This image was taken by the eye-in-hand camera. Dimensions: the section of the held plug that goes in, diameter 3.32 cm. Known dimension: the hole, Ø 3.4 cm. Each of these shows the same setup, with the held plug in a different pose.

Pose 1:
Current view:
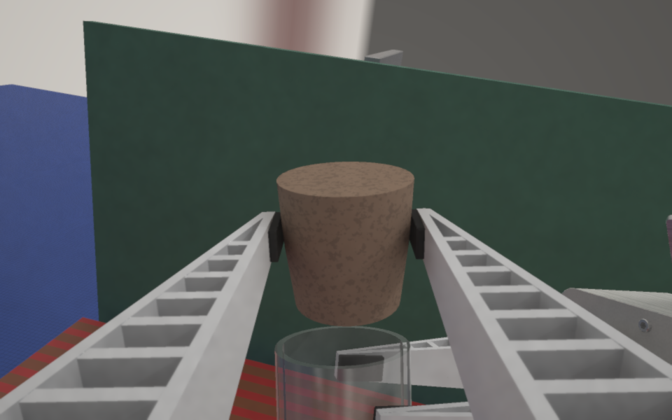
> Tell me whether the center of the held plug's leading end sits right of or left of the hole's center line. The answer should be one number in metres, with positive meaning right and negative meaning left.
0.0018
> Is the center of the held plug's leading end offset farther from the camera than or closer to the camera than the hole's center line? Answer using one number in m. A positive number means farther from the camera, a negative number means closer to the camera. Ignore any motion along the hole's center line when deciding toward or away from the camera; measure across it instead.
-0.0015

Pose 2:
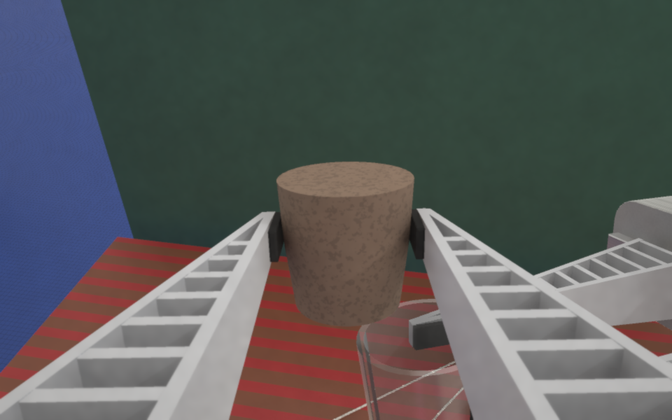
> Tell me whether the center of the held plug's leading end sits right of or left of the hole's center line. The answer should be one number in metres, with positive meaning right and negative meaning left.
-0.0196
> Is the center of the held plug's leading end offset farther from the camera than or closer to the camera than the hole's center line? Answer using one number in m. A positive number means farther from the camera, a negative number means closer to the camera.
0.0031
